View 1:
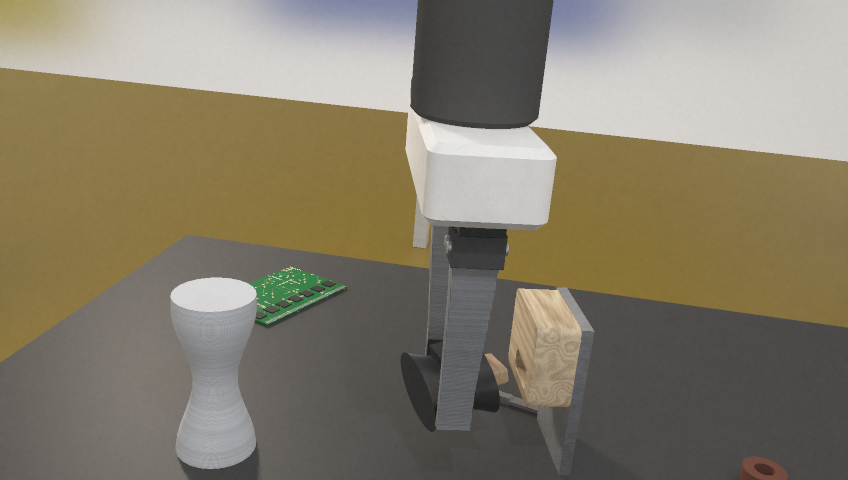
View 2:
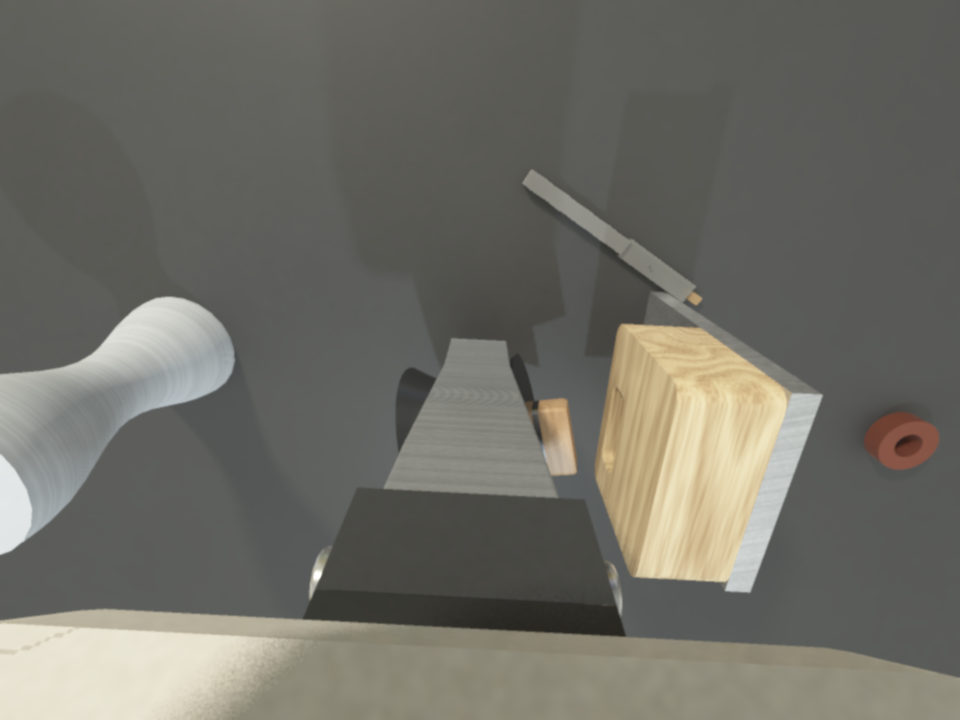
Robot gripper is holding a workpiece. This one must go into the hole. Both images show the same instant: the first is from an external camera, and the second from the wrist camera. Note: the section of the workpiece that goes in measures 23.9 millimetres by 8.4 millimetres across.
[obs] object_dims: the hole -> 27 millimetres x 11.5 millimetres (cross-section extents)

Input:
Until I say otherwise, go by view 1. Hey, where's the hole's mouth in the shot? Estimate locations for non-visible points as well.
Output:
(520, 368)

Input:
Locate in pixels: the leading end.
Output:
(499, 367)

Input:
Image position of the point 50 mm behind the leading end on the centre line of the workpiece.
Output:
(417, 391)

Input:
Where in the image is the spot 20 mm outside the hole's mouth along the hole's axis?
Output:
(486, 367)

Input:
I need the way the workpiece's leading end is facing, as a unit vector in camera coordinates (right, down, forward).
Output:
[0.94, -0.22, 0.27]

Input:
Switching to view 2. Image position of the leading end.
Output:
(572, 436)

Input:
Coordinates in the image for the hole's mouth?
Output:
(612, 430)

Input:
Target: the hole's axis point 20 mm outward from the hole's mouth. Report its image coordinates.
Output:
(549, 427)

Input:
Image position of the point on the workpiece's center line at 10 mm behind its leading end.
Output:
(540, 438)

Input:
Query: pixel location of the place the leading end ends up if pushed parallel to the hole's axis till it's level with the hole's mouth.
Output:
(612, 438)

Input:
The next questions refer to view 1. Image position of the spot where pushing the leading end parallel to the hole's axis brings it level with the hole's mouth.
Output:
(521, 367)

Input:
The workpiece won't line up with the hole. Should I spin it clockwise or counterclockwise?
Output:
Spin it 3° clockwise.

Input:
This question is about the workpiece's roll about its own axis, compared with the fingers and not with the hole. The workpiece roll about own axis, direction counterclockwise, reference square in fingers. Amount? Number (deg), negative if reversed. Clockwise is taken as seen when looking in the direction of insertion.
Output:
1

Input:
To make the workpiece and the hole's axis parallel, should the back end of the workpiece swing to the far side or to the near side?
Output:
Far side

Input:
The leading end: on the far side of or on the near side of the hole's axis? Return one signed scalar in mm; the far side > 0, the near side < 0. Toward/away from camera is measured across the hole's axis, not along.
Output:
-2.5

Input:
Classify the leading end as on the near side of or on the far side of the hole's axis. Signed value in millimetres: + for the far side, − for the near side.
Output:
-2.5

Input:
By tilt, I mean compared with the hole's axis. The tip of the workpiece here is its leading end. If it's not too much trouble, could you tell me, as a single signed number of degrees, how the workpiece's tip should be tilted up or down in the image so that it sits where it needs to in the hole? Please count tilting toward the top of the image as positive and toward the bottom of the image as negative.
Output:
-17°

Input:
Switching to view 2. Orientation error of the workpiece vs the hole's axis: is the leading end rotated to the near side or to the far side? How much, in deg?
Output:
Near side, 17°

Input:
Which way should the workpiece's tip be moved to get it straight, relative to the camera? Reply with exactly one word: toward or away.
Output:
away

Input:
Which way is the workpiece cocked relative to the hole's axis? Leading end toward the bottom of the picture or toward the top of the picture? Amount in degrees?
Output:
Up, 7°

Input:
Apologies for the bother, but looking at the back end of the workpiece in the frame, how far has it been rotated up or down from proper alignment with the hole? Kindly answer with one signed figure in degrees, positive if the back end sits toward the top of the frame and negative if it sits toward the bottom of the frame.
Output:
-7°
